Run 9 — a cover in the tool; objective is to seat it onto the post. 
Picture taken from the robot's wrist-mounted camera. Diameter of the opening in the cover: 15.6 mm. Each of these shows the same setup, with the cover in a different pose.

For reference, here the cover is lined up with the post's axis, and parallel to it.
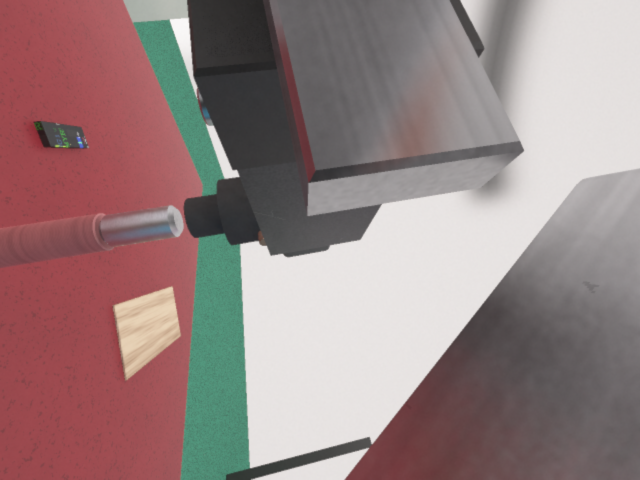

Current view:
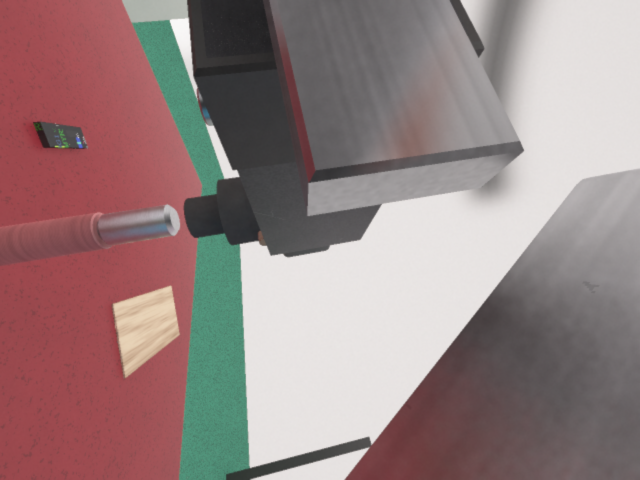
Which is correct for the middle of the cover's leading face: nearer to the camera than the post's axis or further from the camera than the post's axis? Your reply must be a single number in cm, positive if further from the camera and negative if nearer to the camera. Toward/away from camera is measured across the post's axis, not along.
-0.32
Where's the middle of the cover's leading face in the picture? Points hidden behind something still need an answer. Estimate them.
[191, 218]
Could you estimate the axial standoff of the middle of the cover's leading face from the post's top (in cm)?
0.85

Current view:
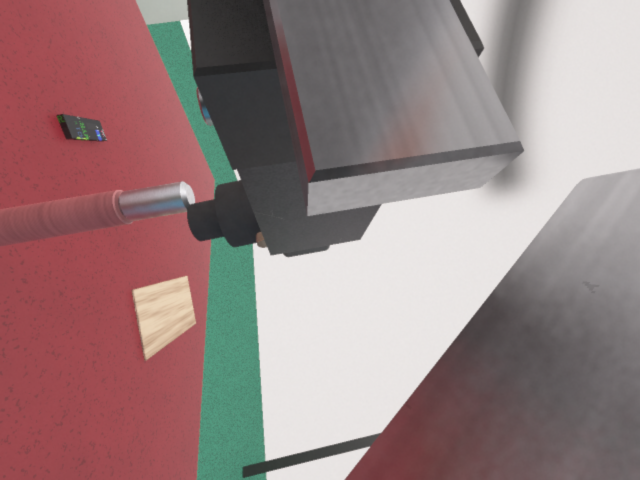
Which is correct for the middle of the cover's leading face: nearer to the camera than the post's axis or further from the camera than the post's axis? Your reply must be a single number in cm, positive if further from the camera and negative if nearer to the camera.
-0.42
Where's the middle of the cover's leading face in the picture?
[196, 222]
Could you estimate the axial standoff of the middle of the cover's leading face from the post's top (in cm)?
0.10

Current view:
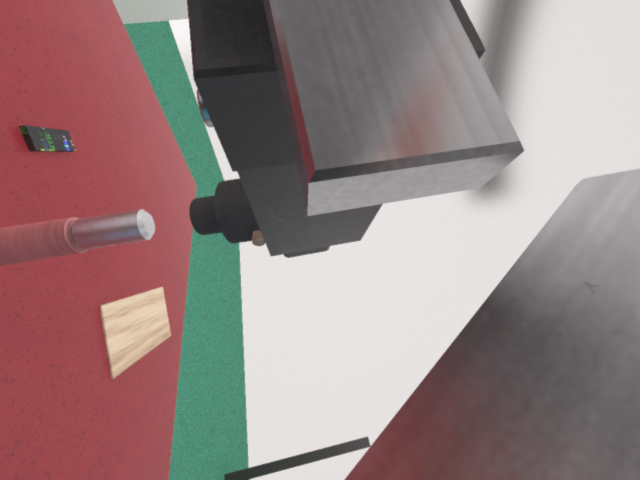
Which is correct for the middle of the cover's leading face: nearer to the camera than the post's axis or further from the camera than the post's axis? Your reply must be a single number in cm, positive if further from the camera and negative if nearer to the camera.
0.42
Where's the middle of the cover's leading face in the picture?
[199, 216]
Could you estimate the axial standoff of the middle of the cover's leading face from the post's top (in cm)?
2.32

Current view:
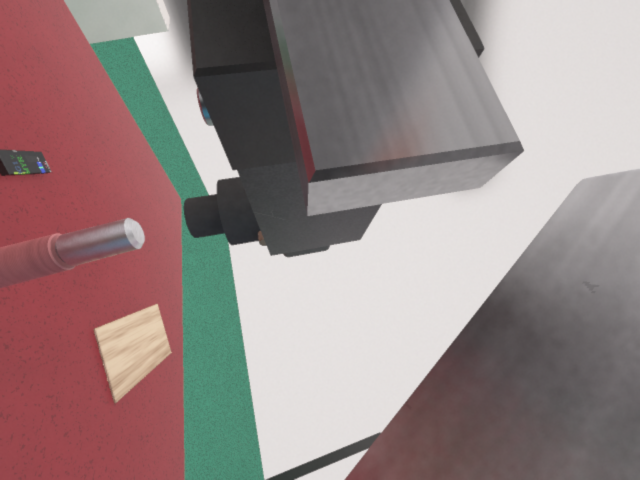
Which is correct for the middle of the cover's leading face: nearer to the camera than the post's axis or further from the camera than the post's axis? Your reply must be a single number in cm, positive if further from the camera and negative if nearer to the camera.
-0.33
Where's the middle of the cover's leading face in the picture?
[191, 218]
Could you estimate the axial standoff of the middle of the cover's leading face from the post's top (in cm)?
2.60

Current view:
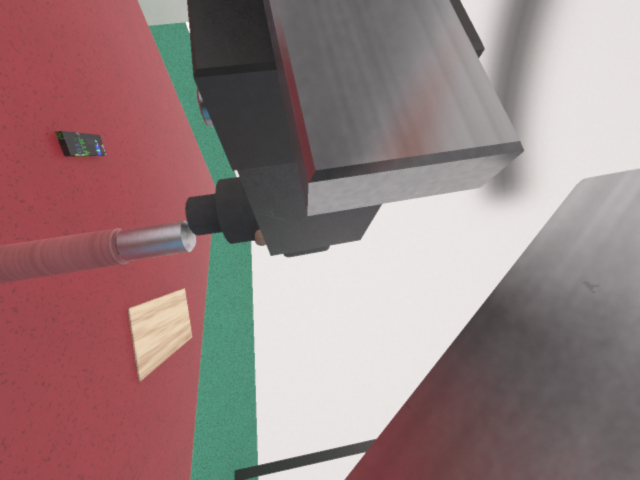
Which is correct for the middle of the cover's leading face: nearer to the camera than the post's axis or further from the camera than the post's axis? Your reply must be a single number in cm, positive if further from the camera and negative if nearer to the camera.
0.37
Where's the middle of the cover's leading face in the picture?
[194, 216]
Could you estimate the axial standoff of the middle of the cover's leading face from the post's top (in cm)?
0.18

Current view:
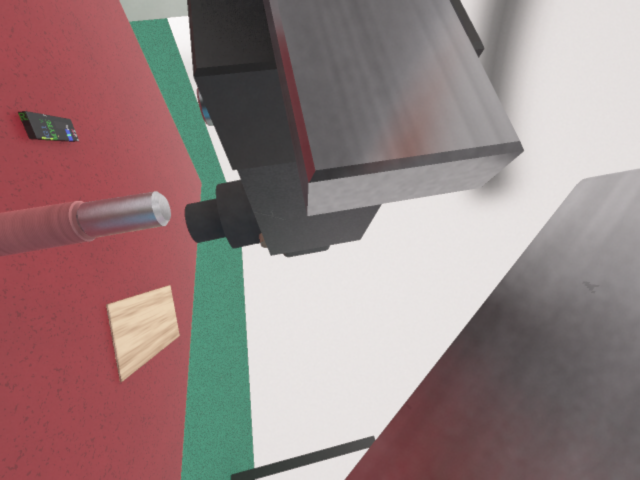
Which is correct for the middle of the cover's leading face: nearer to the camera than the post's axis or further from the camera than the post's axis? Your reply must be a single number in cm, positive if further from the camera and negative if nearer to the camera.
1.13
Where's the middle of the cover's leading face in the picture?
[192, 223]
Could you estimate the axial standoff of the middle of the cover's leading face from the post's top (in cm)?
0.65

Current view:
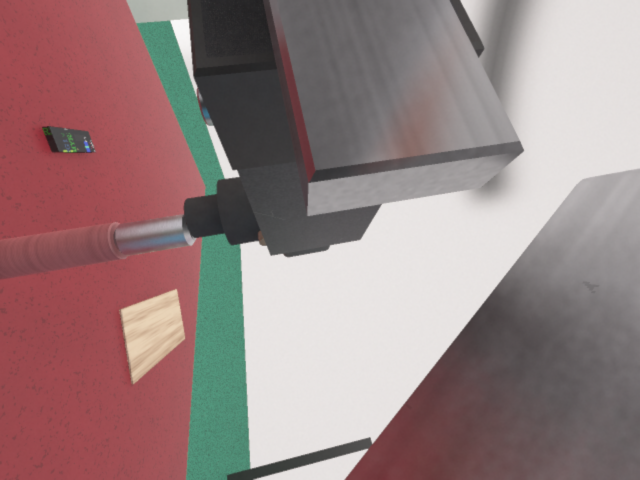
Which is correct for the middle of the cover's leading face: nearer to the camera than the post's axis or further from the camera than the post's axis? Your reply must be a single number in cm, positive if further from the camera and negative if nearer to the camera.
0.13
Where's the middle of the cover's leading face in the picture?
[191, 218]
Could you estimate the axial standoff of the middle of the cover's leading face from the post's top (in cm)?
0.01
